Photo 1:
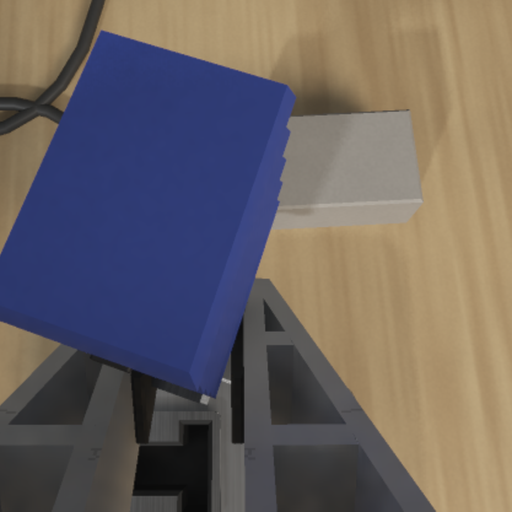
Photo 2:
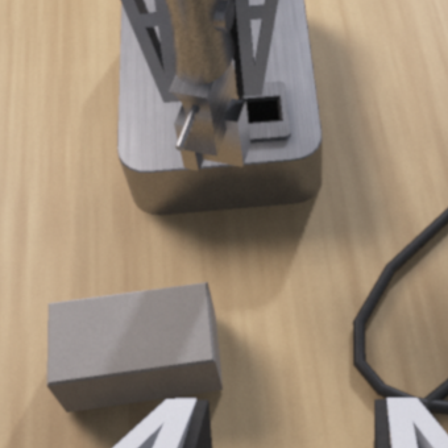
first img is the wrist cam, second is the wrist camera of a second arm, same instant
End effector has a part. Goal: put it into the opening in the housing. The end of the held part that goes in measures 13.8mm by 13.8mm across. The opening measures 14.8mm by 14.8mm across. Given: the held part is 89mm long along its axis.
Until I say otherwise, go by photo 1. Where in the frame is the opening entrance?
(167, 468)

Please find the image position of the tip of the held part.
(210, 333)

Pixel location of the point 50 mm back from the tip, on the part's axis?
(189, 288)

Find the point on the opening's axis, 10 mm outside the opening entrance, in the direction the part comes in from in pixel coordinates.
(161, 472)

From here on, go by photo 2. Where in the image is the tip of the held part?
(219, 152)

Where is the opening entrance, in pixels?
(251, 110)

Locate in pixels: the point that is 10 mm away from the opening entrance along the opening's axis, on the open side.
(248, 85)

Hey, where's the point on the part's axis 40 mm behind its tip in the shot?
(199, 30)

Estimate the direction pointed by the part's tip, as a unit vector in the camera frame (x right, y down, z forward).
[-0.01, 0.52, 0.85]

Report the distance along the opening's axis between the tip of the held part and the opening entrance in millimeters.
12 mm

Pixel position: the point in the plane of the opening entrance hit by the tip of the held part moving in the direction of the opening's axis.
(224, 180)

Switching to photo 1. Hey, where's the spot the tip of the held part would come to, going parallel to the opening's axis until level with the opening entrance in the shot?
(213, 340)

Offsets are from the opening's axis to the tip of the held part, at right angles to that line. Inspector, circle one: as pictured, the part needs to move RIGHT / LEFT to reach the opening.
Left

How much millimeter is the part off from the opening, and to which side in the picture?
8 mm to the right

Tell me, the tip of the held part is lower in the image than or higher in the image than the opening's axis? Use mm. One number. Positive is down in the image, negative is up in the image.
-23

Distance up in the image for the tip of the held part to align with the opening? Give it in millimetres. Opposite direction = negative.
-23

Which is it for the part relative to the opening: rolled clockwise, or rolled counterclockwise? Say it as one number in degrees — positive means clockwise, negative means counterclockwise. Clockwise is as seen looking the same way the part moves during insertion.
19

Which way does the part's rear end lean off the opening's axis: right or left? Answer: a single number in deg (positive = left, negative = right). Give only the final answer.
0

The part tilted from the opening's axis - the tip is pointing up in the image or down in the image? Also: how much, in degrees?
0°

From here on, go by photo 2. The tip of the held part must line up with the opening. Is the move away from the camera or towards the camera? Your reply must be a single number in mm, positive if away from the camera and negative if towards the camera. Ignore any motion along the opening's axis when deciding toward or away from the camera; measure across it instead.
22

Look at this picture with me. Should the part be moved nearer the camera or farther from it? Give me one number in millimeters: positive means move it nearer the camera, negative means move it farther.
-22 mm

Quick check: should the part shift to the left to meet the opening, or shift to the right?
It should shift to the right.
